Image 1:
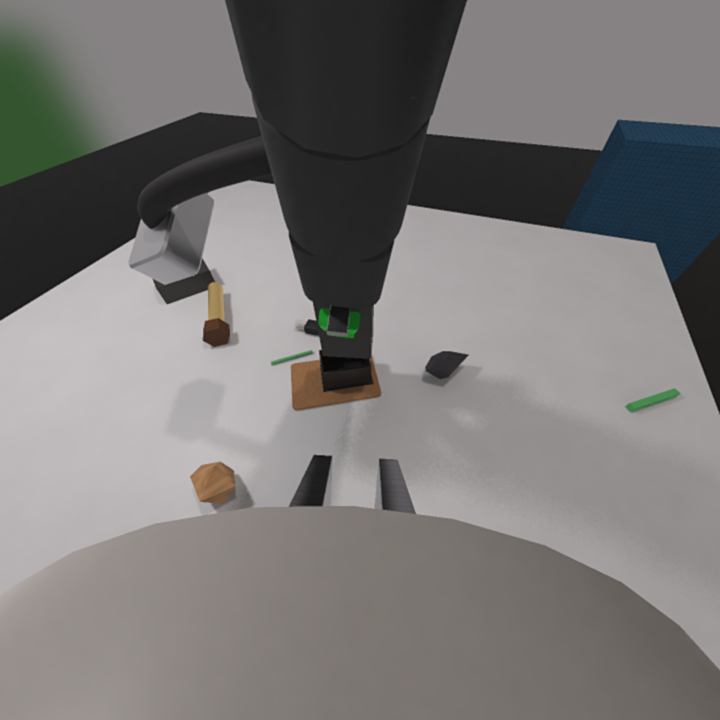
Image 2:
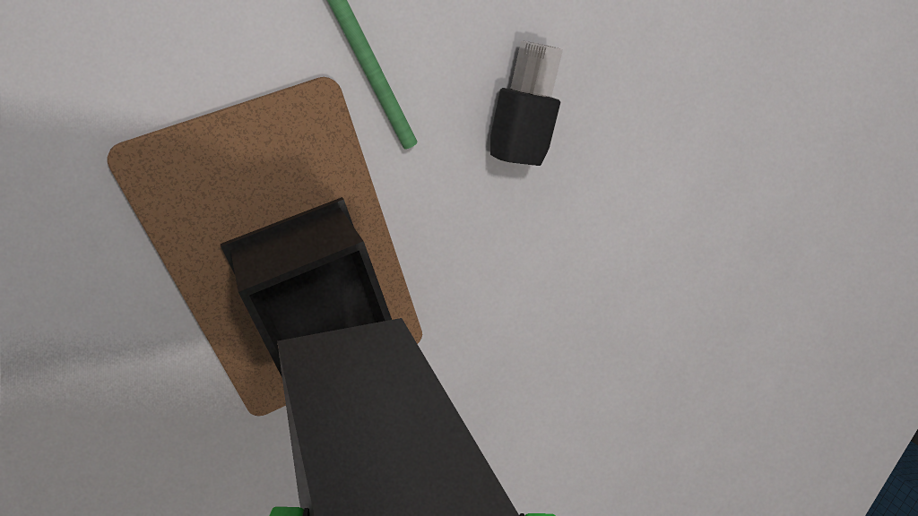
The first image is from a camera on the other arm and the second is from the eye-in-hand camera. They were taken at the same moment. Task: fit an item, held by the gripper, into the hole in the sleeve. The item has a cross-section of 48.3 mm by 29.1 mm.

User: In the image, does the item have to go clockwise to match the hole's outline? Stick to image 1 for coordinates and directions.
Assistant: No.
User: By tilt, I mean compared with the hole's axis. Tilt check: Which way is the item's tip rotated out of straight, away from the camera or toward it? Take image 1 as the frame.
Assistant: The tip is rotated 2° away from the camera.
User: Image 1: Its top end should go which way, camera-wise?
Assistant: Away from the camera.
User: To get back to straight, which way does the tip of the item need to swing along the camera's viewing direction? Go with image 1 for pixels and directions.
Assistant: Toward the camera
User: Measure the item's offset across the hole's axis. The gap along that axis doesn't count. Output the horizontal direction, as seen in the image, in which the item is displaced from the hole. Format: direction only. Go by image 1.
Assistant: right
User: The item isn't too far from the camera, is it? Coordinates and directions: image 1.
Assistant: No, it isn't.
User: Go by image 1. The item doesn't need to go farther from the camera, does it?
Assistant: Yes, it does.
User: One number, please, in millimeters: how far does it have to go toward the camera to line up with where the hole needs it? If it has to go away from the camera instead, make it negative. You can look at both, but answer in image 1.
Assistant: -3.4 mm
